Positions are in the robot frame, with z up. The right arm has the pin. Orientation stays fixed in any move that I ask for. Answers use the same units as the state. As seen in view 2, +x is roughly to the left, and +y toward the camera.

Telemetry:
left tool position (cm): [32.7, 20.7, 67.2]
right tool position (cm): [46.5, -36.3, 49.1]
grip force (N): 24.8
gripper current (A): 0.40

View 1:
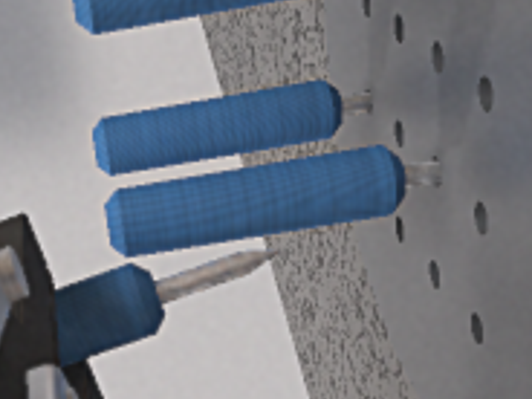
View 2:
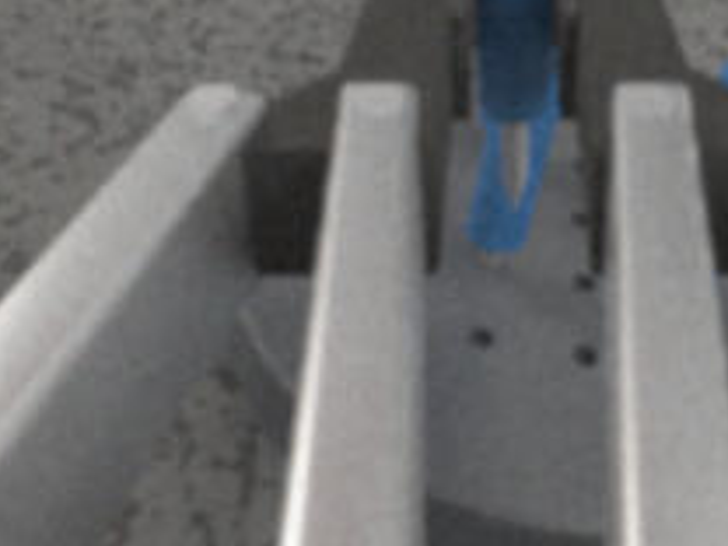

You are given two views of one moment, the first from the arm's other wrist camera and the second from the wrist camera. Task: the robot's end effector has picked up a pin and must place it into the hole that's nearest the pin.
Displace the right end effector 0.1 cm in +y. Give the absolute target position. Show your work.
Now at [46.5, -36.3, 49.1]
Move by [0.0, 0.1, 0.0]
x: 46.5 + 0.0 = 46.5
y: -36.3 + 0.1 = -36.2
z: 49.1 + 0.0 = 49.1
Answer: [46.5, -36.2, 49.1]
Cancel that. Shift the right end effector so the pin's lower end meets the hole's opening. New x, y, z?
[46.5, -36.3, 46.6]
